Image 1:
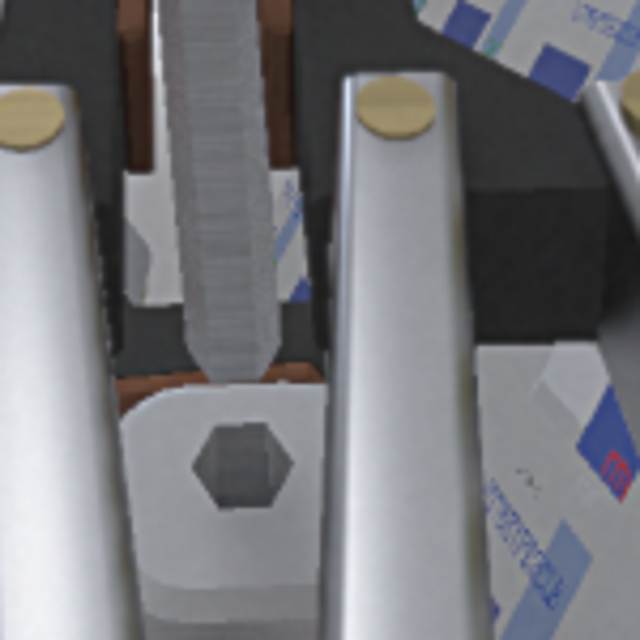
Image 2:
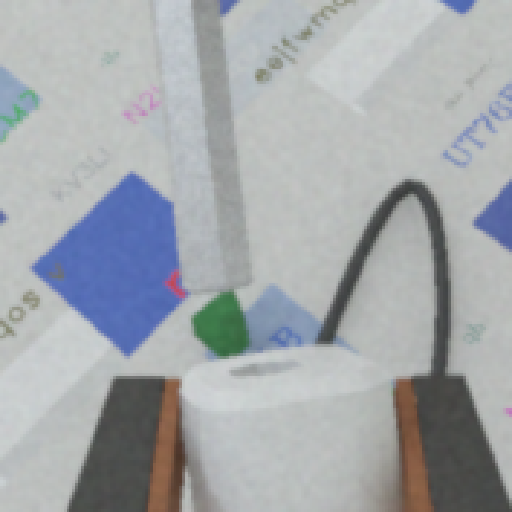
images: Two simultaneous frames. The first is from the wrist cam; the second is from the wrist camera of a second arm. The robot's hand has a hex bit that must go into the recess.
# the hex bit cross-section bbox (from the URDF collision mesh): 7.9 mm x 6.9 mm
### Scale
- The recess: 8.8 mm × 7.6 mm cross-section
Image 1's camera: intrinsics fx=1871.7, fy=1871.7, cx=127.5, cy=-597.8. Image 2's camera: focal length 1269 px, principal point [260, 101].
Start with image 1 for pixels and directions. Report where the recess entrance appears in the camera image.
[242, 465]
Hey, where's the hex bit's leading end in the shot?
[234, 349]
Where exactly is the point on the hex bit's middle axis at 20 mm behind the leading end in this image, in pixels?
[221, 179]
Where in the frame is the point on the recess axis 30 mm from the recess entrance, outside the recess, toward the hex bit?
[224, 212]
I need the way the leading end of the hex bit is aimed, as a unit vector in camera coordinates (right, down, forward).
[0.07, 0.90, 0.43]
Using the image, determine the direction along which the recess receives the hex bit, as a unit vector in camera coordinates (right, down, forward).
[0.07, 0.90, 0.43]
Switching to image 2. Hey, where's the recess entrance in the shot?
[265, 368]
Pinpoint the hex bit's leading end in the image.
[218, 289]
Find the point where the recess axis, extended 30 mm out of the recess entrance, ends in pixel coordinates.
[230, 90]
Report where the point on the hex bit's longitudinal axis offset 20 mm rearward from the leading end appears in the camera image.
[195, 102]
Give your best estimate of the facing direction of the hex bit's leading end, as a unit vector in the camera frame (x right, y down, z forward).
[0.12, 0.99, -0.03]
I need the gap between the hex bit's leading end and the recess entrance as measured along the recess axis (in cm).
0.9
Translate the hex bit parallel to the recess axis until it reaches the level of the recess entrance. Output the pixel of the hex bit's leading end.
[228, 374]
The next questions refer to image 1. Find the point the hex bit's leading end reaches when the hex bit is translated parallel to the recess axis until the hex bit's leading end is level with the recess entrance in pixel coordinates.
[239, 421]
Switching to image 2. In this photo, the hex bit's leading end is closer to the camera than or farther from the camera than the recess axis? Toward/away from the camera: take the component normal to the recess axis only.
closer
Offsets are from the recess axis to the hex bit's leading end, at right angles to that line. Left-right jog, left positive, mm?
-4 mm
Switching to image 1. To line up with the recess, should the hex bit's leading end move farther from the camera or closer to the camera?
closer
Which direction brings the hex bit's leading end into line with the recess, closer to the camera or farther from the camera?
closer
